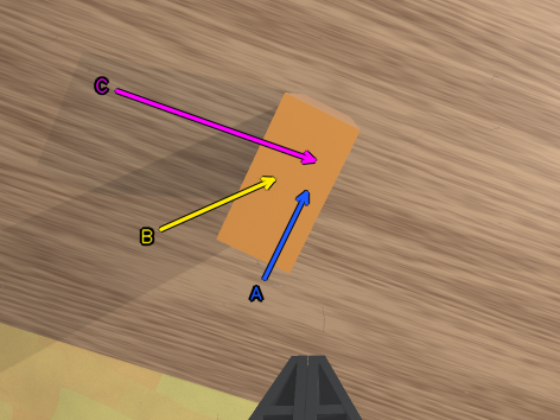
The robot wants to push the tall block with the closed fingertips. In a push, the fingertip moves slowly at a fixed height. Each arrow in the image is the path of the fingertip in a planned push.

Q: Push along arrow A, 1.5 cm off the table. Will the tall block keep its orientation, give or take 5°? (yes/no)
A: no
